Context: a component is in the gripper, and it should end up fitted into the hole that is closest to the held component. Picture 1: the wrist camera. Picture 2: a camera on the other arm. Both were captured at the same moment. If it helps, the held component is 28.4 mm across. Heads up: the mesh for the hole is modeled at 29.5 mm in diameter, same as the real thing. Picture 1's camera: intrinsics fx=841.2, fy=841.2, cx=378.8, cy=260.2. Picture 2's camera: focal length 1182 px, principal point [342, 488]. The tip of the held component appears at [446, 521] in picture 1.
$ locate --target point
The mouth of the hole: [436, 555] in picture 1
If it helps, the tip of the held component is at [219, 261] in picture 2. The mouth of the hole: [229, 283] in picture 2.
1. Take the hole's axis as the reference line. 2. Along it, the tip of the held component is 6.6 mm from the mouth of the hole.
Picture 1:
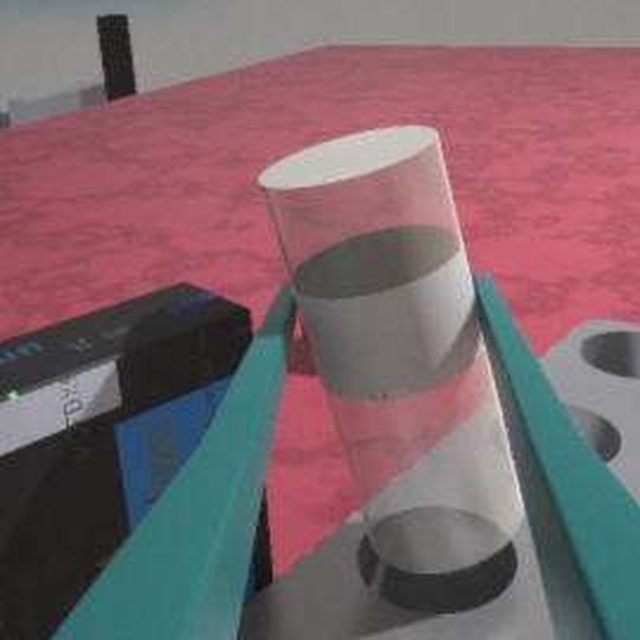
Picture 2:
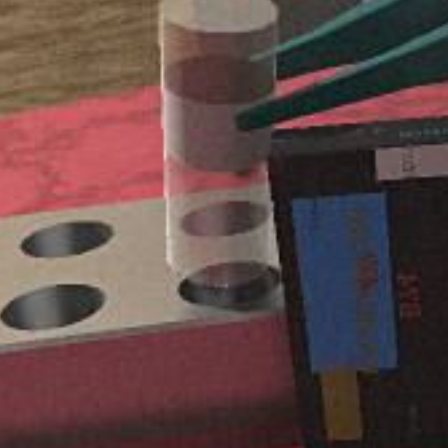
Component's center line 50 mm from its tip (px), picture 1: [379, 273]
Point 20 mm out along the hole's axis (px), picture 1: [436, 462]
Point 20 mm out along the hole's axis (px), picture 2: [219, 215]
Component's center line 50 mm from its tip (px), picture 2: [218, 89]
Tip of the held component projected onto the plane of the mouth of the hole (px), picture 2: [222, 282]
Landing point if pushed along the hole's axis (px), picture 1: [446, 551]

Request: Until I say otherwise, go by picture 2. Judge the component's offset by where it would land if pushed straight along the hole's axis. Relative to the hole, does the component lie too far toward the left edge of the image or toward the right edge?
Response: It lies too far toward the left edge.

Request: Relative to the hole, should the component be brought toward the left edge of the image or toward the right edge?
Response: It should be brought toward the right edge.

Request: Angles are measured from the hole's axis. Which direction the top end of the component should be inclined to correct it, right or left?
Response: It should be inclined to the left.

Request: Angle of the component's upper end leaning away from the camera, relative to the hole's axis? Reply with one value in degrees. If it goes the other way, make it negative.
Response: -10

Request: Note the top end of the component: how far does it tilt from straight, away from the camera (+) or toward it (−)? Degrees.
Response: -10°

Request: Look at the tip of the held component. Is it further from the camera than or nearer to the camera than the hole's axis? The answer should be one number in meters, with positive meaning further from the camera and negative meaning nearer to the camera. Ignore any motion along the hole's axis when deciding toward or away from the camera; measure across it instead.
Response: 0.001

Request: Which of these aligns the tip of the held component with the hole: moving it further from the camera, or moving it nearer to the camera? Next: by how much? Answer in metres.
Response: Nearer, 0.001 m
